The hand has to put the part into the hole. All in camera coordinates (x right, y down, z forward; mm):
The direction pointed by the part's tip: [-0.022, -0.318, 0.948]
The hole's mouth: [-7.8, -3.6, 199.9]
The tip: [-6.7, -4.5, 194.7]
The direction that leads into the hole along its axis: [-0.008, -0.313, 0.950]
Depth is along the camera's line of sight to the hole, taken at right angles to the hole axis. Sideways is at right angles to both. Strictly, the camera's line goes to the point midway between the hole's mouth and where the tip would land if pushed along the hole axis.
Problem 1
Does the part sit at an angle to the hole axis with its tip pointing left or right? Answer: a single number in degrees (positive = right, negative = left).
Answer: -1
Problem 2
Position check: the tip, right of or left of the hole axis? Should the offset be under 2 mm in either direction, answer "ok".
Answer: ok
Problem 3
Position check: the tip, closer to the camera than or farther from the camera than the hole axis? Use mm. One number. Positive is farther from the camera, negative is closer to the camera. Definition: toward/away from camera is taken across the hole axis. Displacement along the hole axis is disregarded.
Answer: -2.5
